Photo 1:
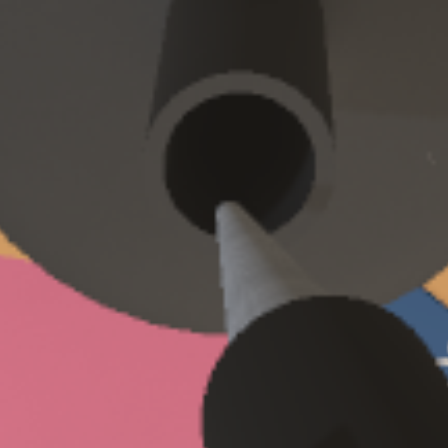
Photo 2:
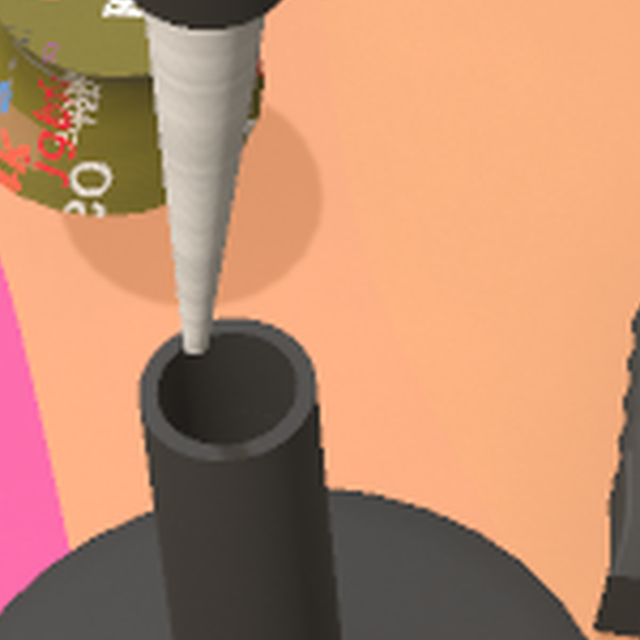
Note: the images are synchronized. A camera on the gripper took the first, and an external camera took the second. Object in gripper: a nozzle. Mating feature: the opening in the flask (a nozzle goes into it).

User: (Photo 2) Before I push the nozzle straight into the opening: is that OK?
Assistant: No. Swing the nozzle's rear end 5 degrees to the left and 5 degrees away from the viewer, pivoting on its tip. Shift the nozzle 2.2 mm to the right. Then slide it straight in.

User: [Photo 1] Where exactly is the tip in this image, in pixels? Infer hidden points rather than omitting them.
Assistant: [229, 214]

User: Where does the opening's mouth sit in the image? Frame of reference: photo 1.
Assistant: [239, 166]

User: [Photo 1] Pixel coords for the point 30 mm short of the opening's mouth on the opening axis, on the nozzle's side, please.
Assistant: [234, 276]

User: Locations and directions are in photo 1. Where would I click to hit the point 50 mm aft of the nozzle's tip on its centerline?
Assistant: [317, 401]

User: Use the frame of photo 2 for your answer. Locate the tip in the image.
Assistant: [195, 344]

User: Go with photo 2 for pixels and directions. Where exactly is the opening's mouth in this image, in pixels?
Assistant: [227, 388]

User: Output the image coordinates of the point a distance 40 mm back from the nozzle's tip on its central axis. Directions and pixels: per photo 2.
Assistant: [204, 56]

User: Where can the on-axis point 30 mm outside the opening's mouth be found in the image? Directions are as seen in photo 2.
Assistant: [199, 157]

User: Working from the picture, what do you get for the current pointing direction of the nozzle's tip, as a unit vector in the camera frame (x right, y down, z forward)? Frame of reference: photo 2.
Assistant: [0.05, 0.41, 0.91]

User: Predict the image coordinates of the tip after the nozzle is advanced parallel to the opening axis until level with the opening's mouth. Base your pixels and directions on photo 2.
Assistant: [201, 393]

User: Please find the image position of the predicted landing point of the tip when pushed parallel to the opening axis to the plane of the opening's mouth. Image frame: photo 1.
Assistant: [231, 191]
